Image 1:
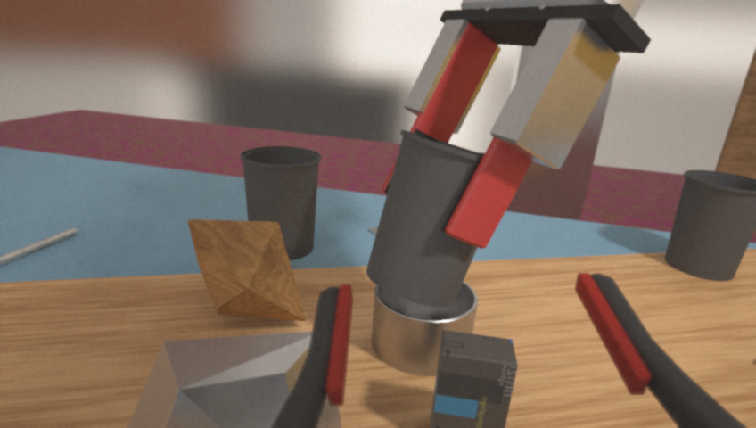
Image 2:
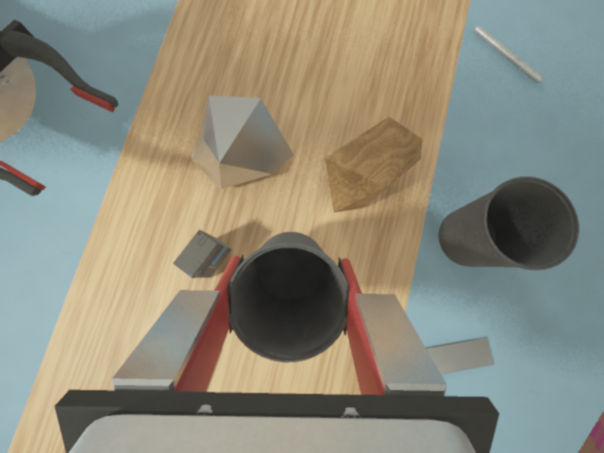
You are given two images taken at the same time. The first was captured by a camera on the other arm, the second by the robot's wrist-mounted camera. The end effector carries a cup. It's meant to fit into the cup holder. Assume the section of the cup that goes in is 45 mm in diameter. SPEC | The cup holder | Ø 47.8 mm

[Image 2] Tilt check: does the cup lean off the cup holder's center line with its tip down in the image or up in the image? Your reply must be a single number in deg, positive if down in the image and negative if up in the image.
-15
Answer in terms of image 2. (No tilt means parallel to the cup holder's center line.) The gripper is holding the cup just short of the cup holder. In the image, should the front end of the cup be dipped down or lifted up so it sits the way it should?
down
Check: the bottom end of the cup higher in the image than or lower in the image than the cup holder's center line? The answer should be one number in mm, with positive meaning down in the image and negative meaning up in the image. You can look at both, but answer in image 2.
-9.2
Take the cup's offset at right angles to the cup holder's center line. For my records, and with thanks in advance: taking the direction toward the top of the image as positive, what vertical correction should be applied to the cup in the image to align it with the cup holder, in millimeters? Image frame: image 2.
-9.2 mm
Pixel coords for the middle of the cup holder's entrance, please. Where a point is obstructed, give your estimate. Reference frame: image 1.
(426, 292)
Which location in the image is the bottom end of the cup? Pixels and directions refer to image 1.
(410, 283)
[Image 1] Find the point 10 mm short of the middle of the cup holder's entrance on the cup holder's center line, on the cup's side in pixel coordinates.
(428, 274)
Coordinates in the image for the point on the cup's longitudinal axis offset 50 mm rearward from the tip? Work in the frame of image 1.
(444, 186)
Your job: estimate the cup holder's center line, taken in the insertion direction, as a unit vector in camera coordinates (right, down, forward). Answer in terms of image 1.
[-0.06, 0.93, 0.35]
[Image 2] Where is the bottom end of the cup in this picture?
(290, 266)
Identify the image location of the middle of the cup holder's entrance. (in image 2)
(290, 280)
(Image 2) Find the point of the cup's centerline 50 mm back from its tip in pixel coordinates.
(289, 290)
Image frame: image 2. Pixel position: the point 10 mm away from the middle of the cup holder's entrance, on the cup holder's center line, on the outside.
(289, 280)
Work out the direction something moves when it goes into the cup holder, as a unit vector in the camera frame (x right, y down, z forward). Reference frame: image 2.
[-0.01, 0.16, 0.99]
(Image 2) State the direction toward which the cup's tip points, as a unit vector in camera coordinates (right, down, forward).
[-0.02, -0.11, 0.99]
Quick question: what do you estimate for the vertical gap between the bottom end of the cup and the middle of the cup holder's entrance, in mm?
6.1 mm
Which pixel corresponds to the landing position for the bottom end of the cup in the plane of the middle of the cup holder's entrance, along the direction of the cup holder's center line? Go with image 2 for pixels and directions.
(291, 266)
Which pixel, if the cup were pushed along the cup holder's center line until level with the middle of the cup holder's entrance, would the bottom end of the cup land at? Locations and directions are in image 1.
(409, 294)
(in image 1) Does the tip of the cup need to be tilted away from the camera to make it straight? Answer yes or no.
yes
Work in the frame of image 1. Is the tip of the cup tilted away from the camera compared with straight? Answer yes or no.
no
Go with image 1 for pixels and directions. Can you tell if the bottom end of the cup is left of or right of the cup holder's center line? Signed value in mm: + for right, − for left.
-7.9
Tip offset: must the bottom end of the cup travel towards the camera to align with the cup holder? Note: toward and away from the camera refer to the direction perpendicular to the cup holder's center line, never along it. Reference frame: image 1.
no
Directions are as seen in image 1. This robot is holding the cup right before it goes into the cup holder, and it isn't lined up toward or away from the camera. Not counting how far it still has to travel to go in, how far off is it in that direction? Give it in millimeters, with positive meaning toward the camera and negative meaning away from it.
+4.8 mm
